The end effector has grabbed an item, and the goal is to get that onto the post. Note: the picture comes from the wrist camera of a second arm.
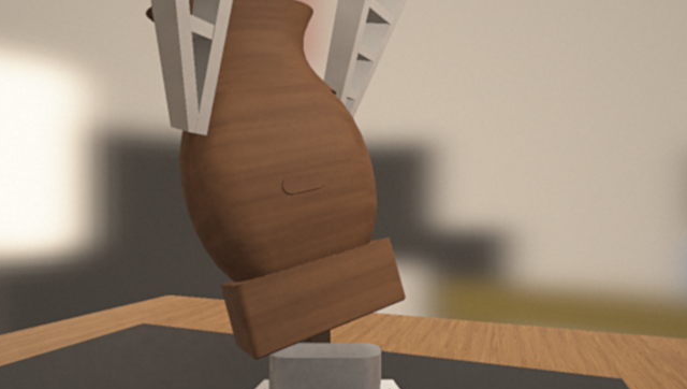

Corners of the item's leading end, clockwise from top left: (235, 345), (367, 295), (408, 298), (255, 361)
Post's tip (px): (325, 349)
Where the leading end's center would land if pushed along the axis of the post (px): (321, 356)
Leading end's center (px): (321, 322)
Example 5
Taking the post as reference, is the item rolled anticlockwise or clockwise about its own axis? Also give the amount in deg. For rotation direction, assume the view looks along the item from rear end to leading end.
27.1 deg anticlockwise
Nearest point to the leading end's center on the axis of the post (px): (326, 317)
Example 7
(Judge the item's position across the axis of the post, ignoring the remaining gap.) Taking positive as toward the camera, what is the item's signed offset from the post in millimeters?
+3.7 mm
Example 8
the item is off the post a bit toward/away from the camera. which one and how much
toward, 3.7 mm
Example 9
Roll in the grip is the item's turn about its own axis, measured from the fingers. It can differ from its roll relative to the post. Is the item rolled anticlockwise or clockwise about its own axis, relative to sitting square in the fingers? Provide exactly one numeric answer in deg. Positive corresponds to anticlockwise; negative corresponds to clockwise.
-31.1
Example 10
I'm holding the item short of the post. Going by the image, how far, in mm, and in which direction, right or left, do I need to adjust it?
0.8 mm, right
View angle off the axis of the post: 73.1 deg
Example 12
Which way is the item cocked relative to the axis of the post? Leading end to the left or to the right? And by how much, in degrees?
15.8 deg right
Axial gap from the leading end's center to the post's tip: 5.9 mm
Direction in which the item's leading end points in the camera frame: [0.27, 0.96, -0.01]
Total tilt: 15.8 deg
